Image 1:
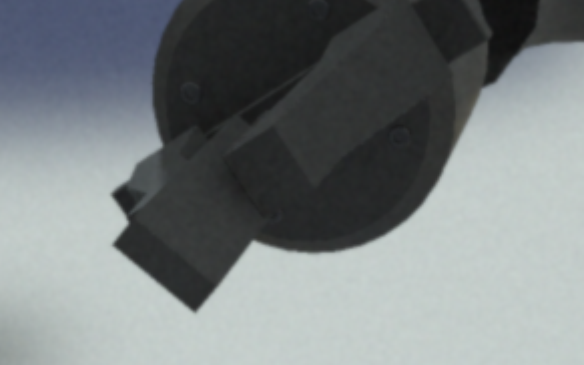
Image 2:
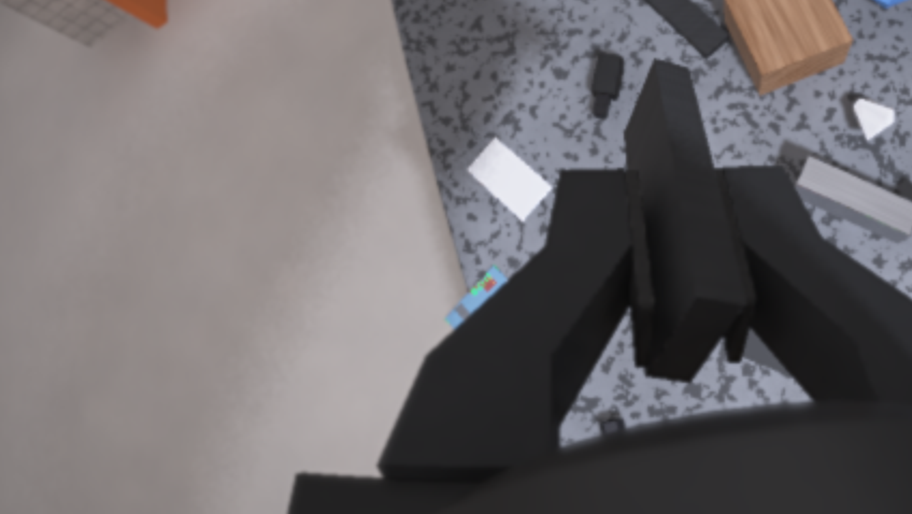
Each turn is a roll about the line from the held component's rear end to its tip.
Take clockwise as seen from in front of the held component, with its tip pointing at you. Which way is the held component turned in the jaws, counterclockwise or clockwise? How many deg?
counterclockwise, 18 degrees
